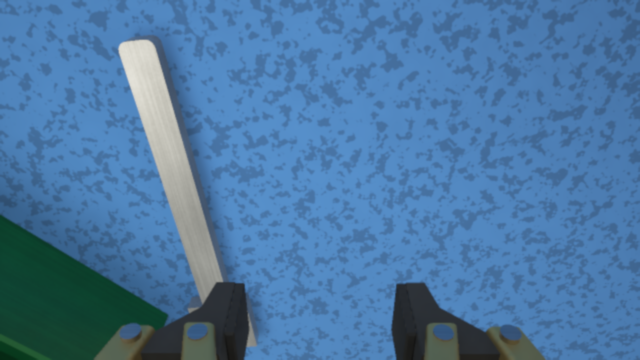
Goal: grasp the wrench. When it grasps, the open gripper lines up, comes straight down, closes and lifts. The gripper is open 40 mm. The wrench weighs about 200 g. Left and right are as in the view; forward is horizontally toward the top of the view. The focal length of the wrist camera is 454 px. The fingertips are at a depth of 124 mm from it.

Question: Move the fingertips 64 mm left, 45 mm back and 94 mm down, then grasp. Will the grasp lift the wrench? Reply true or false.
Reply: true

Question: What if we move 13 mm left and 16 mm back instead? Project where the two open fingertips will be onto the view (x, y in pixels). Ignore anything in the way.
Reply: [208, 345] and [346, 345]
